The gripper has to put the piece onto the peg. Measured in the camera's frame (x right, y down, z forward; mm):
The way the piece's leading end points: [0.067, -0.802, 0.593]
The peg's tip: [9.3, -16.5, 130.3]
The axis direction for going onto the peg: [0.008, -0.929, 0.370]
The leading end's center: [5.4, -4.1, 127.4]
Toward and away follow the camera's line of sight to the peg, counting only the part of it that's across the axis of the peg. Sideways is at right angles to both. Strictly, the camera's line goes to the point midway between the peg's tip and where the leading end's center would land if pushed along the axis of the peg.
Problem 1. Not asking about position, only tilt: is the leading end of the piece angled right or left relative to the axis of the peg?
Right
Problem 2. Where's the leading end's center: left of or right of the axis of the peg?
Left
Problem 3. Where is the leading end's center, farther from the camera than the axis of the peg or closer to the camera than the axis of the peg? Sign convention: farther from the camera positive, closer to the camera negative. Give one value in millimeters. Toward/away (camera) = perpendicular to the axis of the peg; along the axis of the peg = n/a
1.6
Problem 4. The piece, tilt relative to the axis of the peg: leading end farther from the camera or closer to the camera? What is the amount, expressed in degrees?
Farther, 15°
